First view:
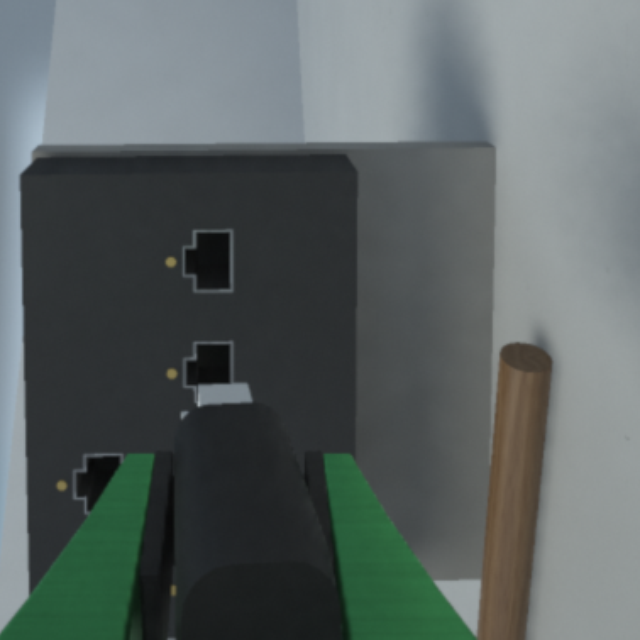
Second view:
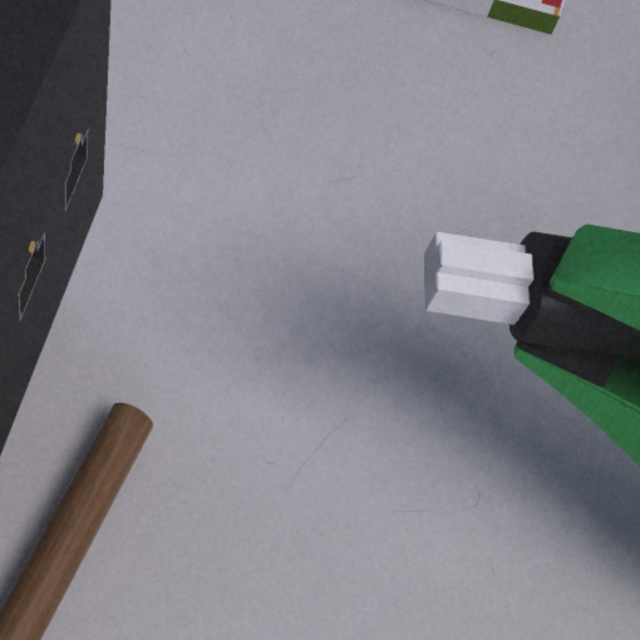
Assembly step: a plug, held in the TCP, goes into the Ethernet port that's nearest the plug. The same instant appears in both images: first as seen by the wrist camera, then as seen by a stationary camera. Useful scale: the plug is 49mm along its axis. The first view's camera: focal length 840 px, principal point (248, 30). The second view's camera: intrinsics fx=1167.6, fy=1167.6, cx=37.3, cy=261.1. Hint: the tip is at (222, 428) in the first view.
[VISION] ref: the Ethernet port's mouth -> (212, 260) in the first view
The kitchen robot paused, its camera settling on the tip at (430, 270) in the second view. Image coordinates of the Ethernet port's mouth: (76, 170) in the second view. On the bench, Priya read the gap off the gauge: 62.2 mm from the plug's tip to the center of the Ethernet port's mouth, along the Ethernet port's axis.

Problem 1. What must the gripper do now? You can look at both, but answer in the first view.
Swing the plug's back end 3.1° to the left and 9.4° away from the viewer, pivoting on its tip. Move the plug 2 mm to the left and 1 mm toward the viewer. Then guide it straight in.
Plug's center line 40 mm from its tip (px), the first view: (251, 606)
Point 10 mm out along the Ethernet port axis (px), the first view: (212, 278)
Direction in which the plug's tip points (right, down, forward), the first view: [-0.09, 0.09, 0.99]
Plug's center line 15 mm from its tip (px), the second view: (521, 285)
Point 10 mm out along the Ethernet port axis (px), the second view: (130, 184)
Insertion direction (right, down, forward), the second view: [-0.95, -0.26, 0.20]
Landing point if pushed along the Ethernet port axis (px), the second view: (74, 179)
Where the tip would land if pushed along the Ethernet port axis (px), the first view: (221, 264)
